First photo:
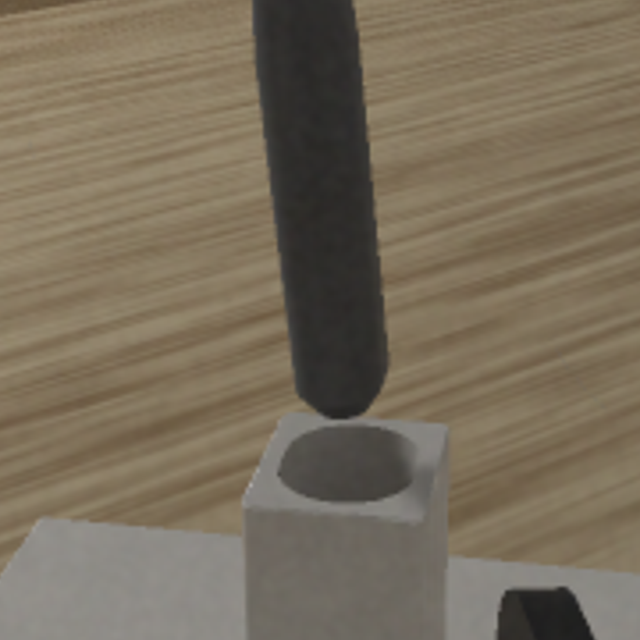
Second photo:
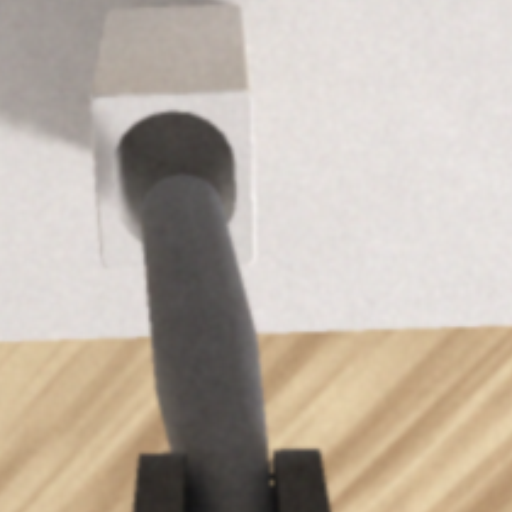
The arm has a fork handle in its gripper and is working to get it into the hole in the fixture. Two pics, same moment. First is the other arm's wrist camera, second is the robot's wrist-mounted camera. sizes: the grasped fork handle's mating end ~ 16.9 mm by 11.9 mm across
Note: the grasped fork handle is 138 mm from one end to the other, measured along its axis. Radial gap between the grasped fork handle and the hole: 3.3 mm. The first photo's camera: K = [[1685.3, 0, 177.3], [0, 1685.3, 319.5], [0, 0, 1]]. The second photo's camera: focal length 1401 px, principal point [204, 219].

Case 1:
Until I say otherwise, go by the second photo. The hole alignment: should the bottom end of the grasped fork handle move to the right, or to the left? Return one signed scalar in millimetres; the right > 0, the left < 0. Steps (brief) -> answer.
Leading end at [181, 221], hole at [175, 183]
Gap along the axis ≈ 8.0 mm
Pushed straight in, it lands at [182, 198]
Its miss has a component of 7.7 px to the right
Scale that way ≈ 6.6 px/mm
Offset = 7.7 / 6.6 = 1.2 mm
Answer: -1.2
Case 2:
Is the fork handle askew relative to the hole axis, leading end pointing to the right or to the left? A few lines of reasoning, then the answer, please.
Leading end at [181, 221]
50 mm back along its center line: [206, 366]
If it were straight, that would be at [176, 410]
The difference has a component of 28.4 px to the right
At about 8.78 px/mm, that's 28.4 / 8.78 = 3.2 mm
Its rear end leans asin(3.2 / 50) = 4° that way, so its leading end points to the left
Answer: Left
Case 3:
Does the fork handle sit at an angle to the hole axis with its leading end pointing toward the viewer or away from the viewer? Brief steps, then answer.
Leading end at [181, 221]
50 mm back along its center line: [206, 366]
If it were straight, that would be at [176, 410]
The difference has a component of 42.4 px toward the viewer
At about 7.46 px/mm, that's 42.4 / 7.46 = 5.7 mm
Its rear end leans asin(5.7 / 50) = 7° that way, so its leading end points away from the viewer
Answer: Away
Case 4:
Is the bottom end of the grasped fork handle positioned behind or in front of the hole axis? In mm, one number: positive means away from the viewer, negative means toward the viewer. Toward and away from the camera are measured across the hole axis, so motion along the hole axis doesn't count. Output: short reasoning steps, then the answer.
The second photo: leading end at [181, 221], hole at [175, 183]
The first photo: leading end at [345, 400], hole at [349, 462]
Let g be the gap along the axis, d the offset away from the second photo's camera, and s the offset to the right in the second photo
s ≈ 1.2 mm
In the second photo it looks 5.5 mm out along the axis: 0.41 g + 0.91 d - 0.01 s = 5.5
In the first photo it looks 8.3 mm out along the axis: 0.89 g + 0.44 d + 0.11 s = 8.3
Solving: g = 8.0 mm, d = 2.5 mm
Answer: 2.5
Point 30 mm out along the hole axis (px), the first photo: [349, 253]
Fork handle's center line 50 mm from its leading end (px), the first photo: [307, 47]
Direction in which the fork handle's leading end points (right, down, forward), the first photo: [0.14, 0.88, 0.45]
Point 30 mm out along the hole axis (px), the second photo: [171, 276]
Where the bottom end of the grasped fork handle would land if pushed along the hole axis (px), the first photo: [345, 453]
